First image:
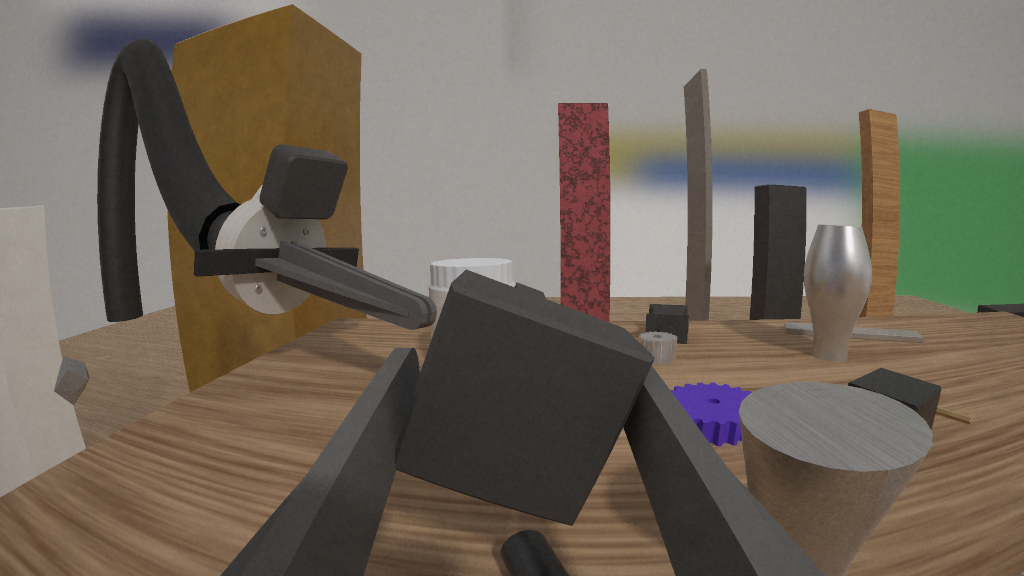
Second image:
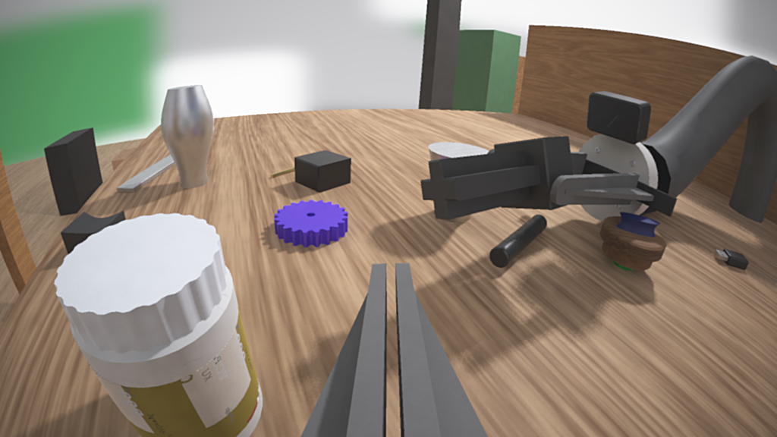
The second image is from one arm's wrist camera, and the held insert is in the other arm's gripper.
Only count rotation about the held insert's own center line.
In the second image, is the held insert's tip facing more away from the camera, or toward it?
toward

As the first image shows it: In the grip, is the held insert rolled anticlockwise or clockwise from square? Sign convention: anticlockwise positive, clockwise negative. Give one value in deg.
-21
